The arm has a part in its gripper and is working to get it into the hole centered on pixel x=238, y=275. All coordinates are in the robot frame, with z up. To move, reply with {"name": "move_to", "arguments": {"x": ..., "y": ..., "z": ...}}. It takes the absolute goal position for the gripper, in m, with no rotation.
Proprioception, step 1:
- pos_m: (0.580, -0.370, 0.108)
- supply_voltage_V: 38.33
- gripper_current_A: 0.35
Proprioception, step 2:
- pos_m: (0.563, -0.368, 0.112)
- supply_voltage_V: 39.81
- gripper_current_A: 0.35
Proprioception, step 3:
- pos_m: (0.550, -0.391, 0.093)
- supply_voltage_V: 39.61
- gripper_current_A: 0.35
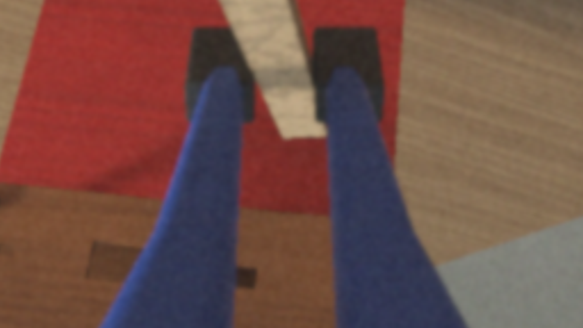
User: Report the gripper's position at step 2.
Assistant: (0.563, -0.368, 0.112)
